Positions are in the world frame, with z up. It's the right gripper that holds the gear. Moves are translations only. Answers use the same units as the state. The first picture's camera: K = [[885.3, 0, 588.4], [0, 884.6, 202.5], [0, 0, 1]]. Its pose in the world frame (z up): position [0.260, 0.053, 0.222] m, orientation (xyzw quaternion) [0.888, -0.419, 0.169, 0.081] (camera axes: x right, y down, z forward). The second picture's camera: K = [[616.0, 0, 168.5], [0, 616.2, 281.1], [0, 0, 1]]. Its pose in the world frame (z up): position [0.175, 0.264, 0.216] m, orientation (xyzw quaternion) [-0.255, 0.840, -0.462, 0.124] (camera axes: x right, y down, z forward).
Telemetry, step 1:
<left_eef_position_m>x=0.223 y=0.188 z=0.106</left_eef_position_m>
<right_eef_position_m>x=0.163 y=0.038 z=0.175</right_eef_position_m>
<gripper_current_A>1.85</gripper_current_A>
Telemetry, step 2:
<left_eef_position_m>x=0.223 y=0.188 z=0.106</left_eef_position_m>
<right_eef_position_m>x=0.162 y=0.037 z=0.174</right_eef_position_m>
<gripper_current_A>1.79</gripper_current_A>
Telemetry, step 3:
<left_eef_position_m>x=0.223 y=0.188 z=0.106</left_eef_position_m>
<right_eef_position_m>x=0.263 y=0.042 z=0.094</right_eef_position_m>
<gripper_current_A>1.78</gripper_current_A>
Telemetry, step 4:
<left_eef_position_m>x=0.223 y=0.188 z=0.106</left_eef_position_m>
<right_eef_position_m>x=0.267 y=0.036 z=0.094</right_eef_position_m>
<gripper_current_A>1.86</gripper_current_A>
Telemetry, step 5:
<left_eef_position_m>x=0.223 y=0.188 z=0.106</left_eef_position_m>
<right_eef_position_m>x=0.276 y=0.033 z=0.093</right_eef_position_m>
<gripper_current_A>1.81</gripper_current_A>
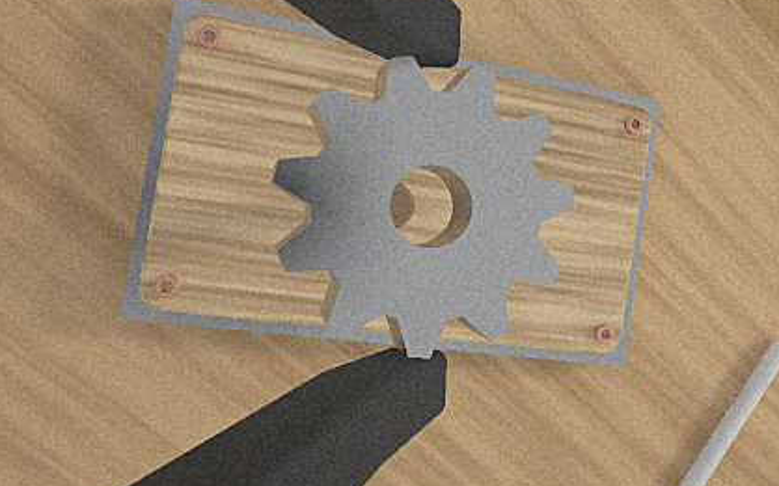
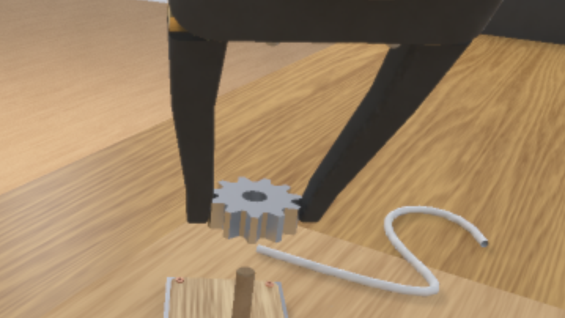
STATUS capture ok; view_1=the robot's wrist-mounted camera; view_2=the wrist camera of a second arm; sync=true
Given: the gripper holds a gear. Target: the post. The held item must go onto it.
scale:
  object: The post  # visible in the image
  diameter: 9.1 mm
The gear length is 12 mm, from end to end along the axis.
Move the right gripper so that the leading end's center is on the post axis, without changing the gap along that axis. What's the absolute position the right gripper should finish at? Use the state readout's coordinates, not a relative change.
x=0.276 y=0.033 z=0.093
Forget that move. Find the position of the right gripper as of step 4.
x=0.267 y=0.036 z=0.094
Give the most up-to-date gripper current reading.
1.81 A
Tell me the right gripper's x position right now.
0.276
